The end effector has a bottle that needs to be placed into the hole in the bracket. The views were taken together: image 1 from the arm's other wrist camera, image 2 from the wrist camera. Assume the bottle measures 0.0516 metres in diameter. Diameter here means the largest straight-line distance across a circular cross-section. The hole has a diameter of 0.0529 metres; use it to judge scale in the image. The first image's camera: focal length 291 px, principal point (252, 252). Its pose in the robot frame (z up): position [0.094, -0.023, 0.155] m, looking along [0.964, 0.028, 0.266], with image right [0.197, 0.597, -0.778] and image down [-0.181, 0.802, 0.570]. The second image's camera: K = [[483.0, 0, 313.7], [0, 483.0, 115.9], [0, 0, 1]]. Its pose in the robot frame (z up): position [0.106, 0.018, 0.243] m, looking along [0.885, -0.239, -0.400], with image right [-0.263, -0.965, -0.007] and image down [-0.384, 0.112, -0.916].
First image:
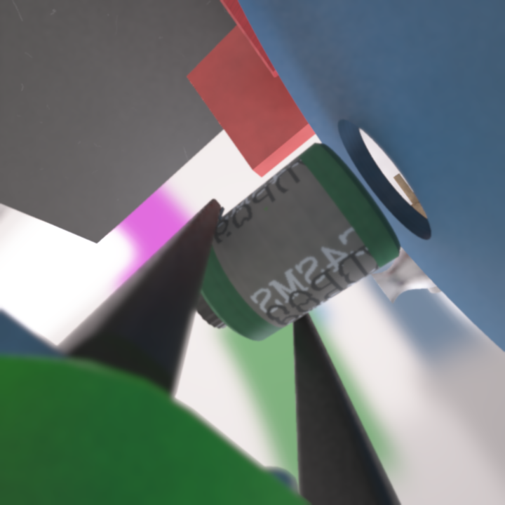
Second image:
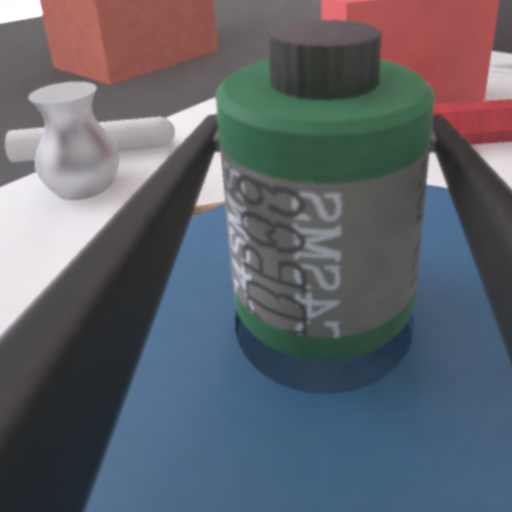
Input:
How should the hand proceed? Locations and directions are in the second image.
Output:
It's lined up and straight, so guide it straight in.
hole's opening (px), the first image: (380, 181)
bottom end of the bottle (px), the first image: (359, 196)
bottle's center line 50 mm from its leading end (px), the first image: (254, 270)
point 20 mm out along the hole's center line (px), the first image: (334, 214)
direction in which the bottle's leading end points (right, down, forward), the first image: [0.78, -0.57, -0.27]
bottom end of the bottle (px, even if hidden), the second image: (324, 289)
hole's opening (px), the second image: (324, 311)
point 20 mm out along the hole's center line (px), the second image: (324, 258)
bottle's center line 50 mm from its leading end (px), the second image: (324, 133)
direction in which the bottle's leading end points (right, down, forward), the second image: [0.01, 0.92, 0.40]
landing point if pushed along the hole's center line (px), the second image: (324, 312)
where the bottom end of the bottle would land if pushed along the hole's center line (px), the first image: (381, 181)
